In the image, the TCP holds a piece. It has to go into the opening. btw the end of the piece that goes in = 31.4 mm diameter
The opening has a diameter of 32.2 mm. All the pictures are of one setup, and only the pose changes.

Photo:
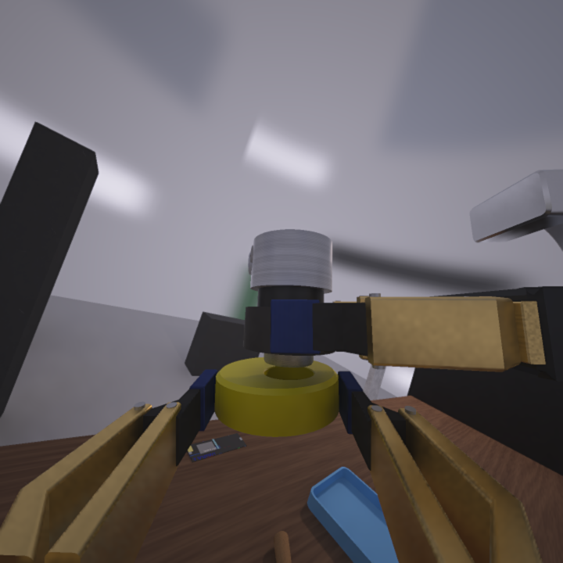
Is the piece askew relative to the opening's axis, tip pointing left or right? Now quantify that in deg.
left, 2 degrees
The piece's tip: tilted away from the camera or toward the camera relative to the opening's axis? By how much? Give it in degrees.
toward, 2 degrees
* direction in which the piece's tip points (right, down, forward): [-0.04, 0.99, -0.16]

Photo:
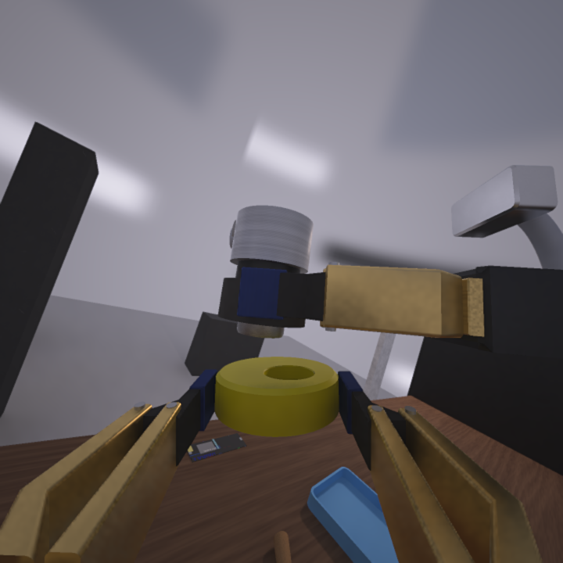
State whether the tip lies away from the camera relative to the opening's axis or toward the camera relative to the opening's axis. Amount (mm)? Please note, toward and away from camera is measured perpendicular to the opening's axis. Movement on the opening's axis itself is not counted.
away, 2.6 mm
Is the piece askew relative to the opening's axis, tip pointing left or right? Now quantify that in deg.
left, 7 degrees
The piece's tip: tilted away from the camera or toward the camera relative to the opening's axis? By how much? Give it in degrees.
away, 2 degrees
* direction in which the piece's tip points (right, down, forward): [-0.13, 0.99, -0.10]

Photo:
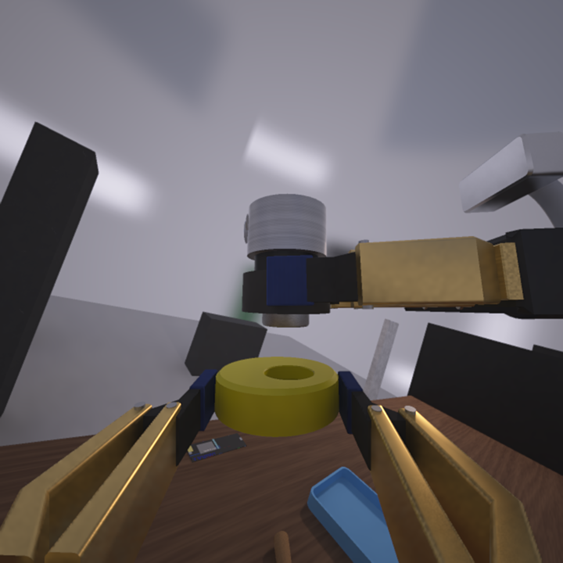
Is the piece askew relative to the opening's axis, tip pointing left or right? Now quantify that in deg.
left, 1 degree
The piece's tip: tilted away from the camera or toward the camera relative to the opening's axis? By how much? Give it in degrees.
away, 2 degrees
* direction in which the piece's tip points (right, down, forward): [-0.02, 1.00, -0.10]

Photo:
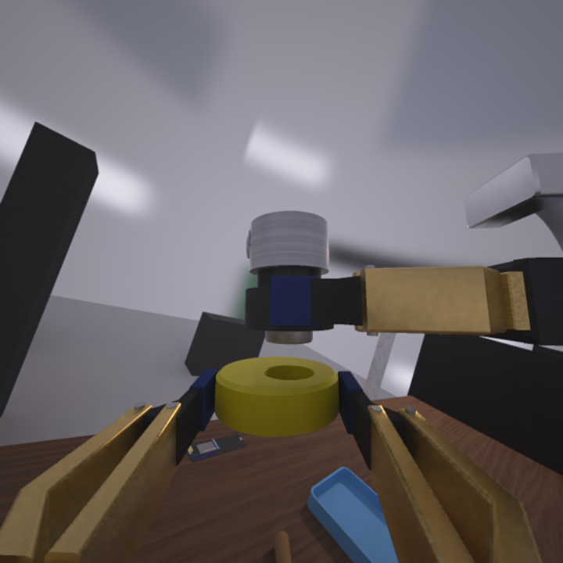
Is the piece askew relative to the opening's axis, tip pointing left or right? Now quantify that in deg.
0 degrees
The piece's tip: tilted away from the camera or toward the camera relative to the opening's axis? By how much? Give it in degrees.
0 degrees
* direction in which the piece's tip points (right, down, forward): [-0.01, 0.99, -0.13]

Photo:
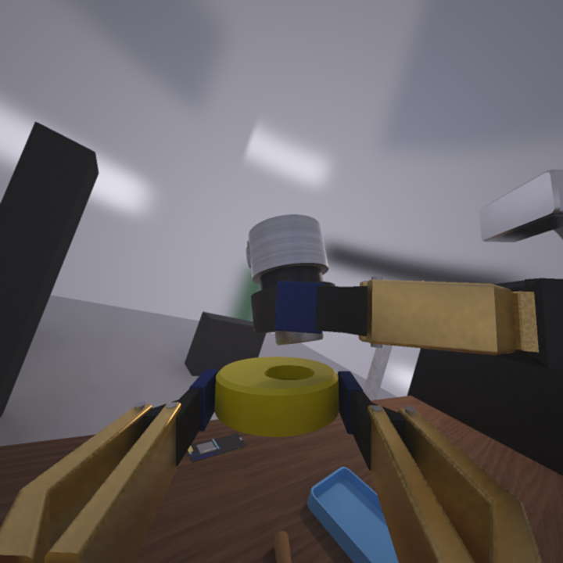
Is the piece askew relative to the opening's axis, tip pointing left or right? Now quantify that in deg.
right, 8 degrees
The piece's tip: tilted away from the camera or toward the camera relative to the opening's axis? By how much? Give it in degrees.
toward, 6 degrees
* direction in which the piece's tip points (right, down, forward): [0.13, 0.96, -0.25]

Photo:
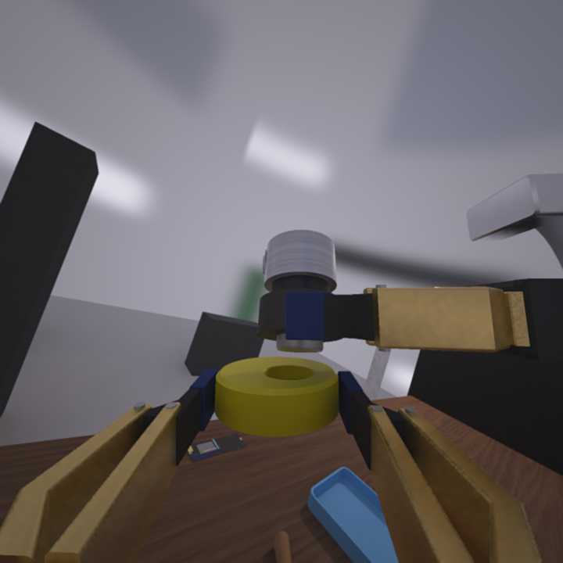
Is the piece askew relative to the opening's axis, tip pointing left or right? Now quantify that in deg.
left, 1 degree
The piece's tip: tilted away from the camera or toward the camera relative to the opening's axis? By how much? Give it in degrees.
toward, 16 degrees
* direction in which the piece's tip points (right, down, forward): [-0.04, 0.92, -0.40]

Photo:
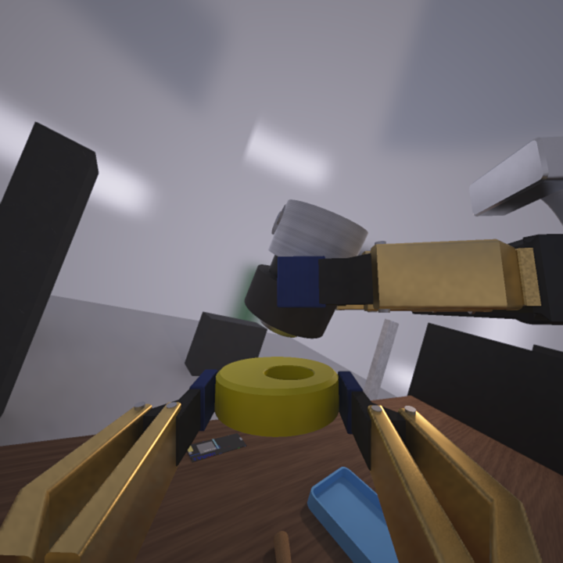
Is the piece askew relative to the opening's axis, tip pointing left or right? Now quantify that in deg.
left, 22 degrees
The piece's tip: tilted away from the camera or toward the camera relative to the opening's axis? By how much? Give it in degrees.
away, 19 degrees
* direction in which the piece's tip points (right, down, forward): [-0.38, 0.90, 0.19]

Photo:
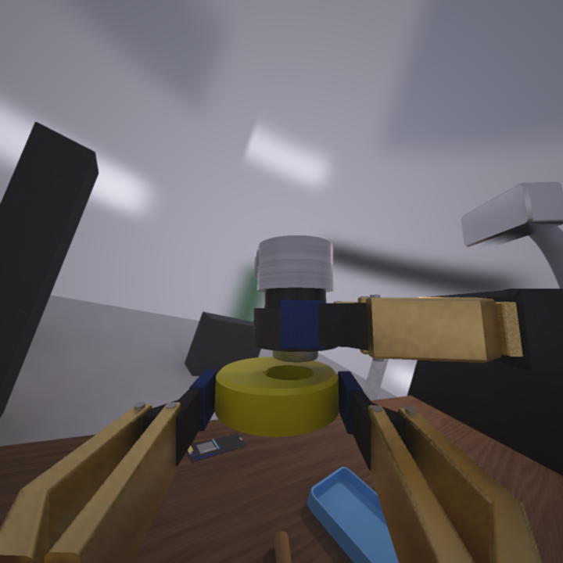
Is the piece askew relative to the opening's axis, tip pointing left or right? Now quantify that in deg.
0 degrees
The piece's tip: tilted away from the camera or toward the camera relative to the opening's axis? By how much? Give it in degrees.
0 degrees
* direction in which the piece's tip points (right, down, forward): [-0.01, 0.99, -0.13]
